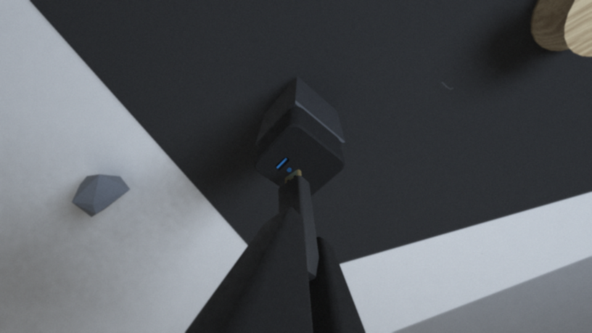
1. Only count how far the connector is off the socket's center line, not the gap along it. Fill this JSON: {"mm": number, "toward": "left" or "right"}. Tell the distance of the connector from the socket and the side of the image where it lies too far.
{"mm": 5, "toward": "right"}

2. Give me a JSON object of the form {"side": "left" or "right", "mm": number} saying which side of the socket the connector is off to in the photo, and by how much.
{"side": "right", "mm": 5}

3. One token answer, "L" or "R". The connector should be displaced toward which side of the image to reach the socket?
L

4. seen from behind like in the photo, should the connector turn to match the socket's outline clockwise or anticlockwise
anticlockwise

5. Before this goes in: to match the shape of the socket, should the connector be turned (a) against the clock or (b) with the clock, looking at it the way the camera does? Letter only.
a

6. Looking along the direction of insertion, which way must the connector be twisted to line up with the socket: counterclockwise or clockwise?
counterclockwise

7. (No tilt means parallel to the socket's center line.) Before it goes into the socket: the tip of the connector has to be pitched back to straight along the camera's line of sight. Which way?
Away from the lens

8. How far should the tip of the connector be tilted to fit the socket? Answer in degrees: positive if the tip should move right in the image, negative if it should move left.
+5°

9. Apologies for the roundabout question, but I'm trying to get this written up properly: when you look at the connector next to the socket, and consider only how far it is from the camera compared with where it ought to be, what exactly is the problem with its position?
It's too far from the camera

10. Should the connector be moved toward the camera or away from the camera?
toward the camera
